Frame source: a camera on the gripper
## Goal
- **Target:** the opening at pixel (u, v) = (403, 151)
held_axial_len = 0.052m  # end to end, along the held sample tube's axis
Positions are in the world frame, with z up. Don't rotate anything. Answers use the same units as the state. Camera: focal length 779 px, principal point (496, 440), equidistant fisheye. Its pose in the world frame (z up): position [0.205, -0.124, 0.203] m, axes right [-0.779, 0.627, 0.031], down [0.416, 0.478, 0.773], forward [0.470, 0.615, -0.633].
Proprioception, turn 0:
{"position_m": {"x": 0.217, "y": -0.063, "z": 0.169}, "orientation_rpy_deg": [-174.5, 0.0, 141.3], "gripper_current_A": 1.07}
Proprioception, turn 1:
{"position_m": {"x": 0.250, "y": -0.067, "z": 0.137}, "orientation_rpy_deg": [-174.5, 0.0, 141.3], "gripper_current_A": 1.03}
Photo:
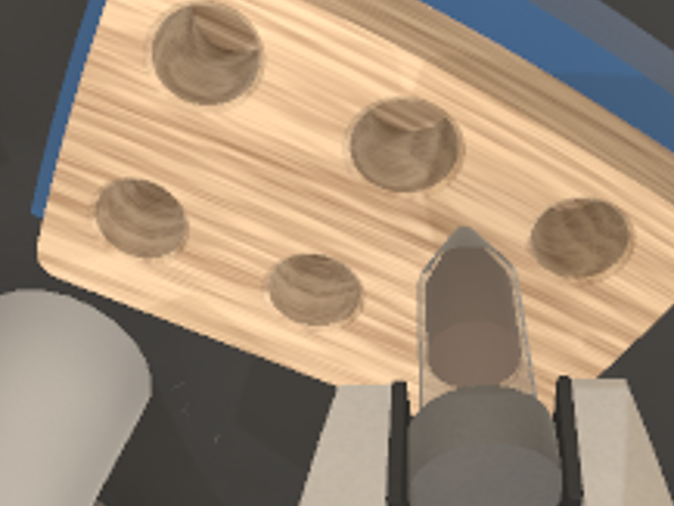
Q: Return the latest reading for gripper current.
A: 1.03 A

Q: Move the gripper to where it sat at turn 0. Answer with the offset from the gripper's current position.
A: {"x": -0.033, "y": 0.004, "z": 0.032}

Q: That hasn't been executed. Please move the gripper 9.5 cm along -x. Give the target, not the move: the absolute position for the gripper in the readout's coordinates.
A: {"x": 0.155, "y": -0.067, "z": 0.137}

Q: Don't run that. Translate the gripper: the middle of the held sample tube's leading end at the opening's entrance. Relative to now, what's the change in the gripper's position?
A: {"x": -0.003, "y": -0.018, "z": -0.001}
